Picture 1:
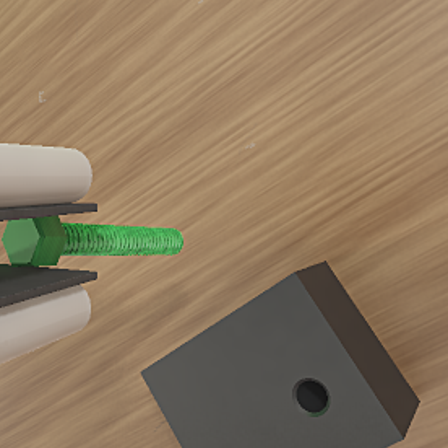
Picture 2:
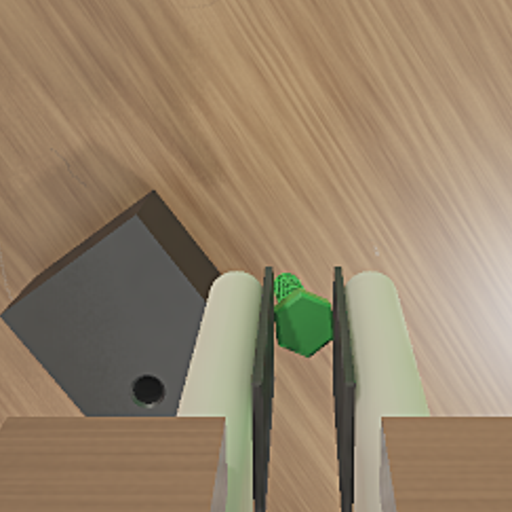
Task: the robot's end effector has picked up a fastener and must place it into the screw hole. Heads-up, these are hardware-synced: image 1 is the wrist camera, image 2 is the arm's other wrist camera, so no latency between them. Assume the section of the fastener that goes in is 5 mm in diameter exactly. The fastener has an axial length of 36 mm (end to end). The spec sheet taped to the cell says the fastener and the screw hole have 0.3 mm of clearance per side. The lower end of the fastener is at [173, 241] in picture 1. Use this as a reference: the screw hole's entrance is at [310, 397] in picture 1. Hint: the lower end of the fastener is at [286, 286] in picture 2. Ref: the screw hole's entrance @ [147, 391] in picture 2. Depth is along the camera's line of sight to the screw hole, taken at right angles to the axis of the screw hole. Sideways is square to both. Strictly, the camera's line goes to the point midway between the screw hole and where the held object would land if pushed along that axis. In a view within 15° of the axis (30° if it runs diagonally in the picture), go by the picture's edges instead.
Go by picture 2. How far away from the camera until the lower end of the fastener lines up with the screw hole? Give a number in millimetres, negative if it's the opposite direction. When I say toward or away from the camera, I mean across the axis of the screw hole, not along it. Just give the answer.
+28.3

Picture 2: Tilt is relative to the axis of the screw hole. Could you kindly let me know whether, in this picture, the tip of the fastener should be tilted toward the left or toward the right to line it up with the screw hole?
The tip should be tilted toward the right.

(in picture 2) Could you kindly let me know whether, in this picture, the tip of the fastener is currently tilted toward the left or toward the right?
The tip is tilted toward the left.

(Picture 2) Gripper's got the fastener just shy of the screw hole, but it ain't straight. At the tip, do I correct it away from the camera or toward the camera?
Toward

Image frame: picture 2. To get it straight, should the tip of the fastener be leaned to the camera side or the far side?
Lean it 10° to the camera side.
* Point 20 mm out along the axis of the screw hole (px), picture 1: [276, 432]
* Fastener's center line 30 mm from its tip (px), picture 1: [52, 238]
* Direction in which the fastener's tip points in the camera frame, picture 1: [0.62, 0.07, 0.79]
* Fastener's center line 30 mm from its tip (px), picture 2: [301, 317]
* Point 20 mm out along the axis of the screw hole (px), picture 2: [129, 443]
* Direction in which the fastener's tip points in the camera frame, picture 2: [-0.09, -0.04, 1.00]
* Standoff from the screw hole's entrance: 8.7 mm
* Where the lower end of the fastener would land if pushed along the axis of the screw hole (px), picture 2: [286, 271]
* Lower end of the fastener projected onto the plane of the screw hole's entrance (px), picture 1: [193, 239]

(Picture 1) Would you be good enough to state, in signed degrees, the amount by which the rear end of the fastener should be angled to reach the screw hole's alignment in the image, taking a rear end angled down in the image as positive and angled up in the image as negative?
+8°

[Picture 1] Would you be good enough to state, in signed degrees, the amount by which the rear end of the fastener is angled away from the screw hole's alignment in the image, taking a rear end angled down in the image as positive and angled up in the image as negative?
-8°

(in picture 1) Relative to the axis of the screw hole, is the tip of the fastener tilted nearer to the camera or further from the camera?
Nearer
